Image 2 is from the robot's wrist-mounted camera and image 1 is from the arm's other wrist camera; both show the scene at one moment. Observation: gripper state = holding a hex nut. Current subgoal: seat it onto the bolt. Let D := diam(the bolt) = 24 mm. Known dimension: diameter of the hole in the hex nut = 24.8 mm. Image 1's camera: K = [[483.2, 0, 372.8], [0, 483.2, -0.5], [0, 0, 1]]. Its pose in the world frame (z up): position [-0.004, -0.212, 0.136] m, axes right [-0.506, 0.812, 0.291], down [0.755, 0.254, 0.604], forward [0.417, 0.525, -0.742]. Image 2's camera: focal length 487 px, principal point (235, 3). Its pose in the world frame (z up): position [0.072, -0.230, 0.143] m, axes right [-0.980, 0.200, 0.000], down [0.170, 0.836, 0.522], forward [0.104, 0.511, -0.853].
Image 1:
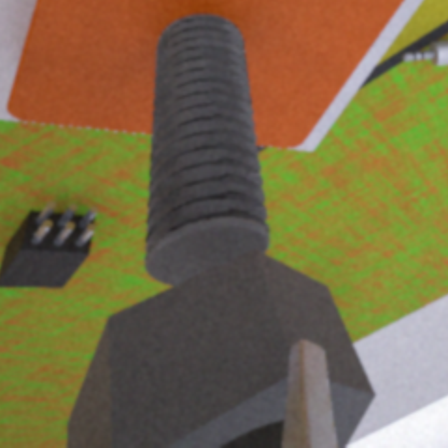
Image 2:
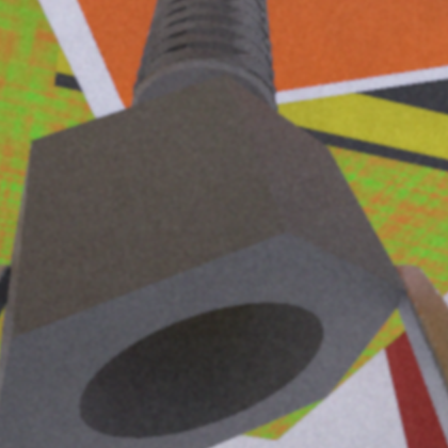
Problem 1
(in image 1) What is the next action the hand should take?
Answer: Swing the hex nut's tail end 9° left and 13° to the far side, pivoting on its leading end. Move the hex nut 0.5 mm right and 3.3 mm to the near side. Then push it straight on.
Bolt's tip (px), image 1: (210, 257)
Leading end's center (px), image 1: (210, 345)
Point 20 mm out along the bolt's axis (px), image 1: (215, 380)
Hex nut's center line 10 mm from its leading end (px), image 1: (222, 406)
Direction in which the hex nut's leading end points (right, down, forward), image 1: [-0.46, -0.40, 0.79]
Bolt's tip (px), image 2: (203, 121)
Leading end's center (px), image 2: (175, 202)
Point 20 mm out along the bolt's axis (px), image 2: (194, 240)
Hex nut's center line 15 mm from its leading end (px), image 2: (197, 319)
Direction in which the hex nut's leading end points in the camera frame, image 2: [-0.27, -0.51, 0.82]
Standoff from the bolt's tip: 13.7 mm
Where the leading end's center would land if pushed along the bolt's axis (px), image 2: (184, 127)
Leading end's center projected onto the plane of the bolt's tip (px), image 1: (207, 266)
